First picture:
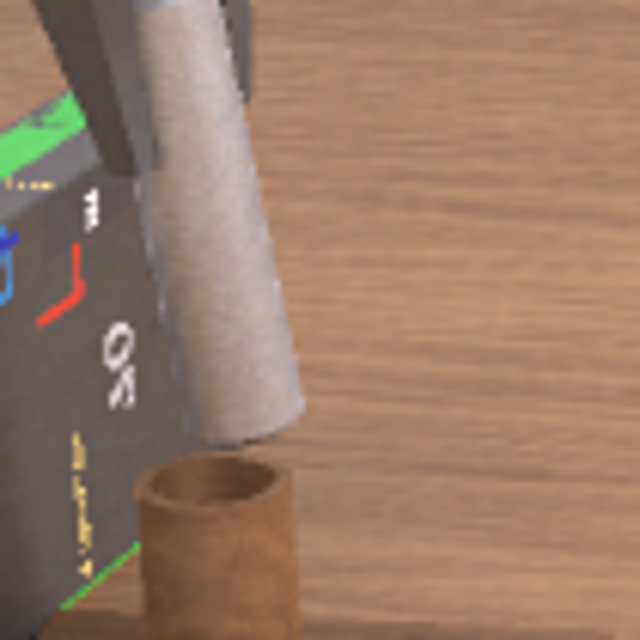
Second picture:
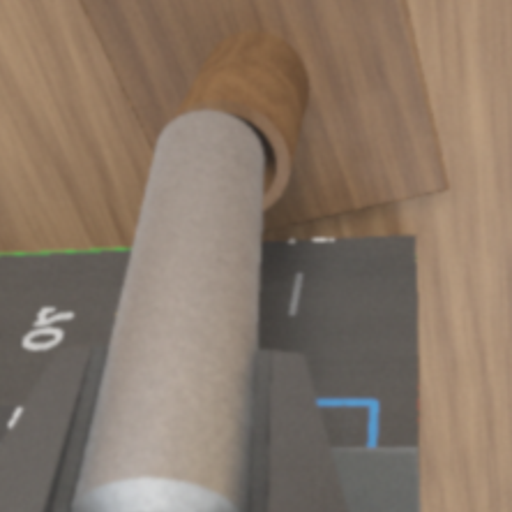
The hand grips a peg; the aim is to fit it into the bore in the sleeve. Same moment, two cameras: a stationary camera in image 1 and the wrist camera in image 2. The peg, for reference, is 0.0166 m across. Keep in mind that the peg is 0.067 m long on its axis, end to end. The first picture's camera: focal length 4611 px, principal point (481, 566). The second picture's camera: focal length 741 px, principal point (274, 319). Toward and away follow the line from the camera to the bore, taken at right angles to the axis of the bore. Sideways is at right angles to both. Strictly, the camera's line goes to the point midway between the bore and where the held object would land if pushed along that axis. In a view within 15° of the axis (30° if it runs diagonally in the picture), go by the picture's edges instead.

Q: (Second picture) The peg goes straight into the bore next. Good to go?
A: No. Tilt the peg's back end 8 degrees to the left, pivoting on its leading end. Move the peg 3 mm to the right and 6 mm away from the viewer. Then push it straight in.
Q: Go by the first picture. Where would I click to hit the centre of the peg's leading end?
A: (248, 427)
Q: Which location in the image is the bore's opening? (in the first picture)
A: (213, 480)
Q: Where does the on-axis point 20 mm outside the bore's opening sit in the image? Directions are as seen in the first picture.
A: (203, 346)
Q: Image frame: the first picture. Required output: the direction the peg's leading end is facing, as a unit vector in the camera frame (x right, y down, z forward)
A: [0.17, 0.88, 0.44]
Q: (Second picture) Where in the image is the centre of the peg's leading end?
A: (210, 152)
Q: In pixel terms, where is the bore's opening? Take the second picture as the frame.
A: (225, 162)
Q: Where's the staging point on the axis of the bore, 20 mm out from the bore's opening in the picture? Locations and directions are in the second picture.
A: (200, 226)
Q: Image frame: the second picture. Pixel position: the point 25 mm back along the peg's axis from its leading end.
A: (197, 255)
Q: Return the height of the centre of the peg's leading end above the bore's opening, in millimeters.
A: 9
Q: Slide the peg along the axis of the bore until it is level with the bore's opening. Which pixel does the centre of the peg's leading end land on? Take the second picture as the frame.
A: (221, 127)
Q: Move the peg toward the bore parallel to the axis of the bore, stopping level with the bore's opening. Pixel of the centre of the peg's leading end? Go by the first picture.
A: (252, 487)
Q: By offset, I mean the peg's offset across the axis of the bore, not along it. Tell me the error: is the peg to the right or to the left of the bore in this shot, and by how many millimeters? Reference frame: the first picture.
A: To the right, 5 millimeters
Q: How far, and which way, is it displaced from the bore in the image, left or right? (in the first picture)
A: 5 mm right
